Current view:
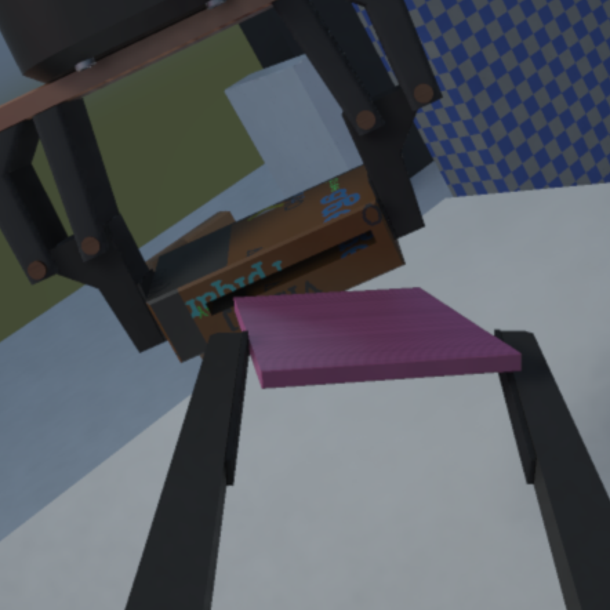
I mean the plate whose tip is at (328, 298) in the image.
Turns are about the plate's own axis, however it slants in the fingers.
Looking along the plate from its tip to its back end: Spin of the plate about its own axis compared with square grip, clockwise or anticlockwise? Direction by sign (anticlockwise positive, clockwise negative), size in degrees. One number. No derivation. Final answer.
-2

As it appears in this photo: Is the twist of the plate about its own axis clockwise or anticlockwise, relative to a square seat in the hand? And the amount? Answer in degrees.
Anticlockwise, 2°

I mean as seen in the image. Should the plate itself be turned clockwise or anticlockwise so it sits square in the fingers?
Clockwise

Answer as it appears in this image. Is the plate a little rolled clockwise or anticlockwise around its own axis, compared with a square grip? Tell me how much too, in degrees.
Anticlockwise, 2°
